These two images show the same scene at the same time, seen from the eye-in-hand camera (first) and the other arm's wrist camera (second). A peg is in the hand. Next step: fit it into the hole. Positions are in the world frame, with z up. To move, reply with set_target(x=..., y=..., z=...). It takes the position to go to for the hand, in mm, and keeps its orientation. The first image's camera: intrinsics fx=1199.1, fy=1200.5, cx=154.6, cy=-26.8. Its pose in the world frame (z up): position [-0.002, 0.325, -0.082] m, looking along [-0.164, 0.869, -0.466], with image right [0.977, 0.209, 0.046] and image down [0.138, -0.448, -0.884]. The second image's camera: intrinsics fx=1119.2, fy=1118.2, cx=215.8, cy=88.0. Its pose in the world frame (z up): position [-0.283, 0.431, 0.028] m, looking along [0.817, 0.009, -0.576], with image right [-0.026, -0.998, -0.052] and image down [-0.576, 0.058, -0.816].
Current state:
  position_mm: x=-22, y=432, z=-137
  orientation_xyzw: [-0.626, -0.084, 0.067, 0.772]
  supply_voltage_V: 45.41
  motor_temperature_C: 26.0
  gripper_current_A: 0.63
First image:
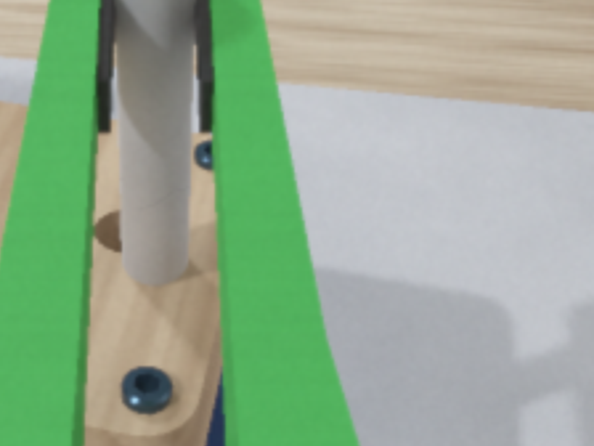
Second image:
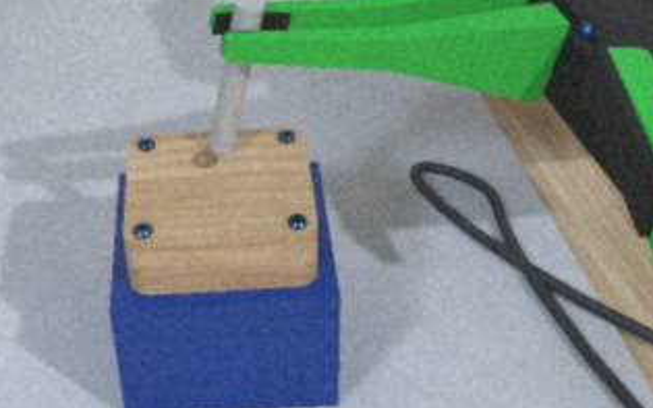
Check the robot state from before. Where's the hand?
x=-22, y=432, z=-137
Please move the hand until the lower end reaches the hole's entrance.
set_target(x=-27, y=437, z=-138)
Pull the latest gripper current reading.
0.63 A
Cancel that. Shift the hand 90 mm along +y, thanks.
set_target(x=-22, y=522, z=-137)
